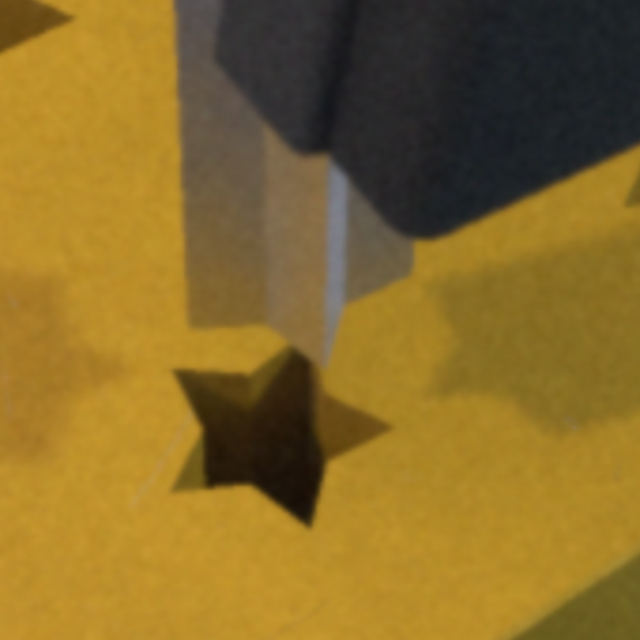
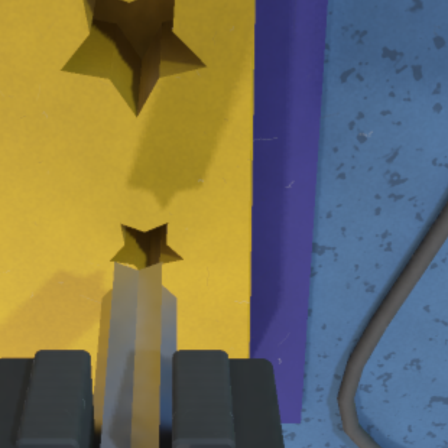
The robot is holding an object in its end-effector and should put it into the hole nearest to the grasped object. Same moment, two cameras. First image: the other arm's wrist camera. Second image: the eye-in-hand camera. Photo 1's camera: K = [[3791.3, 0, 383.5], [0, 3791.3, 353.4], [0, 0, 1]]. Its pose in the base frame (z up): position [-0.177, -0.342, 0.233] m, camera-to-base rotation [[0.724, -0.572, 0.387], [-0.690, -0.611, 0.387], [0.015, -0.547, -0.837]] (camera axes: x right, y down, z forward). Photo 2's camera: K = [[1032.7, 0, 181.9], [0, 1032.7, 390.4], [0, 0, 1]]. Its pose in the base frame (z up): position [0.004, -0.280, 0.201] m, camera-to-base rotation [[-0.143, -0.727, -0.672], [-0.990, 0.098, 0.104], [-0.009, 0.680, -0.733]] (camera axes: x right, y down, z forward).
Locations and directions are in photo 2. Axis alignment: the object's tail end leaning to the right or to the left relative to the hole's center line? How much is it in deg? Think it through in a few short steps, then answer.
Tip at (139, 286)
30 mm back along its center line: (133, 410)
If it were straight, that would be at (131, 410)
The difference has a component of 2.7 px to the right
At about 6.81 px/mm, that's 2.7 / 6.81 = 0.4 mm
Its tail end leans asin(0.4 / 30) = 1° that way, so its tip points to the left
Final answer: right, 1 degree

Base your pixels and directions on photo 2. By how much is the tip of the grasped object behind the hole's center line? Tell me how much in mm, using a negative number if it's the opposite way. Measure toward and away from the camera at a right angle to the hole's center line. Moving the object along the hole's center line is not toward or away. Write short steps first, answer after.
Photo 2: tip at (139, 286), hole at (145, 250)
Photo 1: tip at (290, 275), hole at (271, 428)
Let g be the gap along the axis, d the offset away from photo 2's camera, and s the offset to the right in photo 2
s ≈ -0.8 mm
In photo 2 it looks 6.2 mm out along the axis: 0.58 g + 0.82 d = 6.2
In photo 1 it looks 8.3 mm out along the axis: 0.53 g - 0.41 d - 0.74 s = 8.3
Solving: g = 13.2 mm, d = -1.8 mm
Final answer: -1.8
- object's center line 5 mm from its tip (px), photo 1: (290, 223)
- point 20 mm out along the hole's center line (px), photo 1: (267, 227)
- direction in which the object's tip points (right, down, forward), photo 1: [-0.02, 0.54, 0.84]
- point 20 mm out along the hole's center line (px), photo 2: (141, 320)
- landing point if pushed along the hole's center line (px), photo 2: (142, 241)
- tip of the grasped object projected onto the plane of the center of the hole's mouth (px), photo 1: (291, 405)

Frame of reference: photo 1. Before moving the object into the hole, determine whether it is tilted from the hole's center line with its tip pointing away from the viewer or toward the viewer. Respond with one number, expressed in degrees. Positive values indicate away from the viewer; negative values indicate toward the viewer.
1
